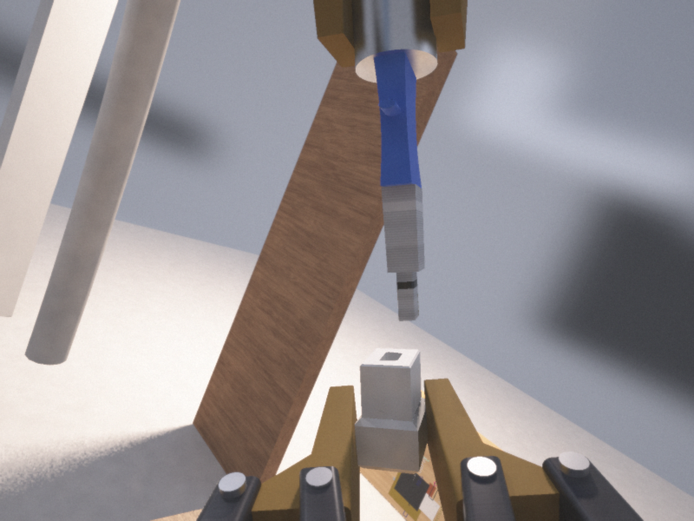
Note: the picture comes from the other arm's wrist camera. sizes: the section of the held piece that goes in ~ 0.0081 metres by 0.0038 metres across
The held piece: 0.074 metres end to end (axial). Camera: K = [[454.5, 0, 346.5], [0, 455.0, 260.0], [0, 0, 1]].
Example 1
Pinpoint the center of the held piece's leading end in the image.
(409, 318)
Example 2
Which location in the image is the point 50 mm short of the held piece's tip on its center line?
(398, 103)
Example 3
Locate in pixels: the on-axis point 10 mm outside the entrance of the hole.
(390, 314)
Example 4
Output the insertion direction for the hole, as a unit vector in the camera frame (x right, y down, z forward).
[0.04, 1.00, 0.04]
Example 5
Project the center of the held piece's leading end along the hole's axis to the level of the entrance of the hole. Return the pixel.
(410, 357)
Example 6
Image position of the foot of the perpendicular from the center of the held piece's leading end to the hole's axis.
(390, 317)
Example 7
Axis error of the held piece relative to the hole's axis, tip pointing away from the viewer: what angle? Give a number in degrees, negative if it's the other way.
0
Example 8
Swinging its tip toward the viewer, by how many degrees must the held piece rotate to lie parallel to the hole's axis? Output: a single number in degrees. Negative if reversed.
0
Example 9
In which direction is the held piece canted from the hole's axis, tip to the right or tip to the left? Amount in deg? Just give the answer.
Right, 1°
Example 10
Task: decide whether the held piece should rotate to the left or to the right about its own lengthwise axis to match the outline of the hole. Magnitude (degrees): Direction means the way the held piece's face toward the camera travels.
0°
